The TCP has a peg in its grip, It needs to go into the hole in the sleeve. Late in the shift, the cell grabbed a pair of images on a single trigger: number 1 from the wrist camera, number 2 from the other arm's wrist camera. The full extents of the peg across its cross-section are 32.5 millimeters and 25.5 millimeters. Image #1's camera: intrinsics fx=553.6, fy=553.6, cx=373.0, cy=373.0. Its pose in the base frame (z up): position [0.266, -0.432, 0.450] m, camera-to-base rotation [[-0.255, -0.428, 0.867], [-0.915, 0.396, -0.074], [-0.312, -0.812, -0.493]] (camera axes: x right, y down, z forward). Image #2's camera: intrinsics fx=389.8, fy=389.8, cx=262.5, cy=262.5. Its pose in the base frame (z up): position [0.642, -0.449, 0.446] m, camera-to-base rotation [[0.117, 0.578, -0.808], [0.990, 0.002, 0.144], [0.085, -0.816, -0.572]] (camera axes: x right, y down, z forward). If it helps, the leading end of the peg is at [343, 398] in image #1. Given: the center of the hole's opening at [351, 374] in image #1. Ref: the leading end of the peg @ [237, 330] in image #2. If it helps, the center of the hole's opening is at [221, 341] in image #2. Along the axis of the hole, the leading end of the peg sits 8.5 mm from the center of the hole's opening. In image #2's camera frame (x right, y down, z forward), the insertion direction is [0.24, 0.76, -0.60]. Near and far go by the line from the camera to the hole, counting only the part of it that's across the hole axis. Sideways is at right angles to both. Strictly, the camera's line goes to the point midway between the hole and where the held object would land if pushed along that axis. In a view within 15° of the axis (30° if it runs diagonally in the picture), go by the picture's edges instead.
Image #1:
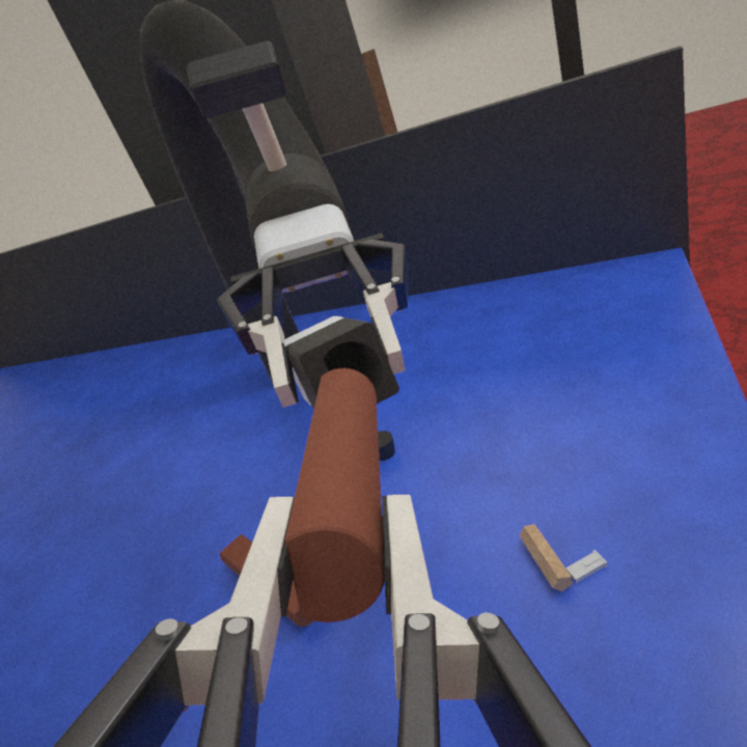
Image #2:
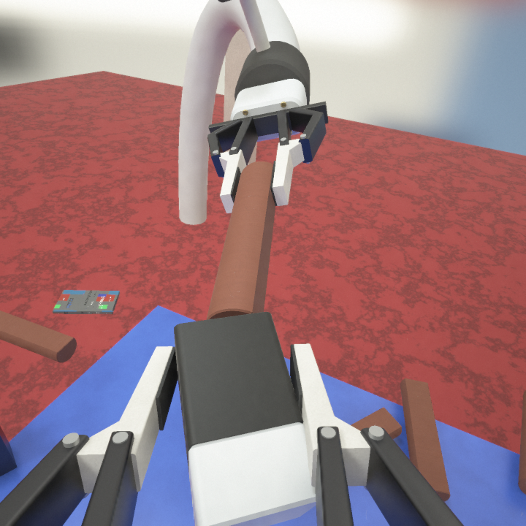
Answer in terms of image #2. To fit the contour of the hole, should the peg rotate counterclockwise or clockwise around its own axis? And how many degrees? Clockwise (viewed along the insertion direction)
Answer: 15 degrees counterclockwise
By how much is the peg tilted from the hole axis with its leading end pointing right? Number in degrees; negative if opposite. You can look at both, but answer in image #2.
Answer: -19
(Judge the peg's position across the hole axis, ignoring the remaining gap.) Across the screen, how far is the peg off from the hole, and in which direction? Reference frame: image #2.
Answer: 9 mm to the right
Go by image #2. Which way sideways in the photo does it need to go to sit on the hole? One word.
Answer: left
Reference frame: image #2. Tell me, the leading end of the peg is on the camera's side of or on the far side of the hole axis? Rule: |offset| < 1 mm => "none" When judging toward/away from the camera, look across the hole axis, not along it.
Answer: Far side
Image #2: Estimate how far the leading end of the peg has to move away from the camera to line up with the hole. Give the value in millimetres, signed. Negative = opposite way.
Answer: -9
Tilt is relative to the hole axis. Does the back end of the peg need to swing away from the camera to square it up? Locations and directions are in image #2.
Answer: No
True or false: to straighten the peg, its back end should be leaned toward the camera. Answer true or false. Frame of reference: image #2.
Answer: true
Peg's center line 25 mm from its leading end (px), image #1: [341, 419]
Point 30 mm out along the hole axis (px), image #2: [210, 288]
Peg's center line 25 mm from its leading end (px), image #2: [244, 291]
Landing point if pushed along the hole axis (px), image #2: [241, 345]
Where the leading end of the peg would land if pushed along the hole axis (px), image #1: [339, 395]
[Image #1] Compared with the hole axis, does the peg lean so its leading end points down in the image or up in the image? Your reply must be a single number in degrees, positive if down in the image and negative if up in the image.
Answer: -19
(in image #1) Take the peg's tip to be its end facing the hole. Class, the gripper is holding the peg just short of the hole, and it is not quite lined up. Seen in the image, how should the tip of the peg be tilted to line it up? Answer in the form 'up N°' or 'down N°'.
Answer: down 19°
